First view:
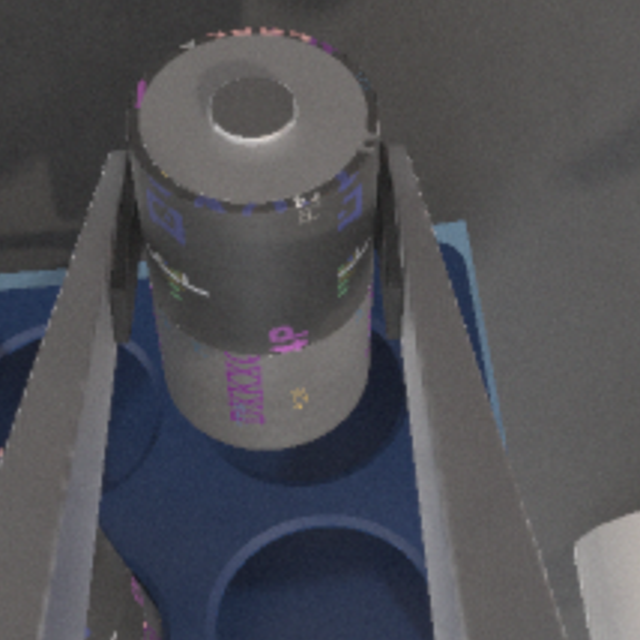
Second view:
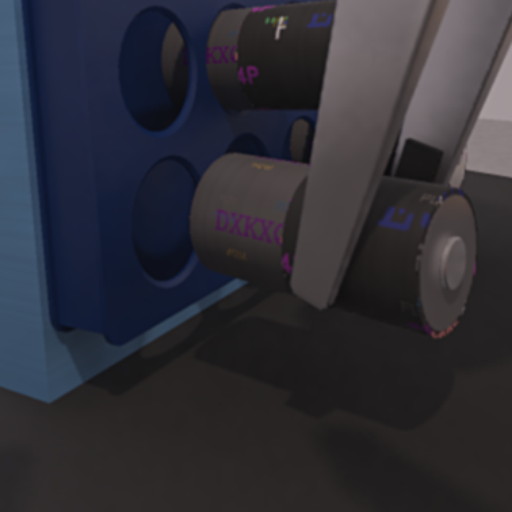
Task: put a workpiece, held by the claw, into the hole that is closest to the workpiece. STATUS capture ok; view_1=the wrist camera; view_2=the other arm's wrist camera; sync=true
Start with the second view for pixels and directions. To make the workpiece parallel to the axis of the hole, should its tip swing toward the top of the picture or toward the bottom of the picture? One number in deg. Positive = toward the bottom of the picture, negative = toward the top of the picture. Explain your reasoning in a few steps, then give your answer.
Tip at (227, 212)
50 mm back along its center line: (401, 251)
If it were straight, that would be at (411, 230)
The difference has a component of 22.2 px toward the bottom of the picture
At about 4.38 px/mm, that's 22.2 / 4.38 = 5.1 mm
Its back end leans asin(5.1 / 50) = 6° that way, so its tip points toward the top of the picture
=> 6
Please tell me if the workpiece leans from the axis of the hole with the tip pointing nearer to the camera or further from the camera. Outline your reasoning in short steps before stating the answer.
If it were straight, the workpiece would be seen about 59° from end-on
It's seen about 54° from end-on
Its back end leans 59 - 54 = 5° nearer to the camera, so its tip points further from the camera
=> further
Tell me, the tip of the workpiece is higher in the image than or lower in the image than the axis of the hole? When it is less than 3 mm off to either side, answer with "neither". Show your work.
Tip at (227, 212), hole at (172, 220)
Gap along the axis ≈ 16.3 mm
Pushed straight in, it lands at (179, 207)
Its miss has a component of 13.7 px toward the top of the picture
Scale that way ≈ 3.52 px/mm
Offset = 13.7 / 3.52 = 3.9 mm
=> higher
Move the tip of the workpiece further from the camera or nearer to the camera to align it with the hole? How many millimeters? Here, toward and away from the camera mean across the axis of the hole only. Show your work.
The second view: tip at (227, 212), hole at (172, 220)
The first view: tip at (266, 363), hole at (302, 388)
Let g be the gap along the axis, d the offset away from the second view's camera, and s the offset downward in the second view
s ≈ -3.9 mm
In the second view it looks 15.1 mm out along the axis: 0.82 g + 0.58 d + 0.01 s = 15.1
In the first view it looks -4.6 mm across the axis (right is positive): -0.9 d + 0.43 s = -4.6
Solving: g = 16.2 mm, d = 3.2 mm
=> nearer, 3.2 mm
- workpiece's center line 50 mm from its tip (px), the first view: (255, 168)
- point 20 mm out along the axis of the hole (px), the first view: (287, 335)
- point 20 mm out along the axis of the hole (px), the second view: (232, 227)
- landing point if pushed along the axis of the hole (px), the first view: (279, 405)
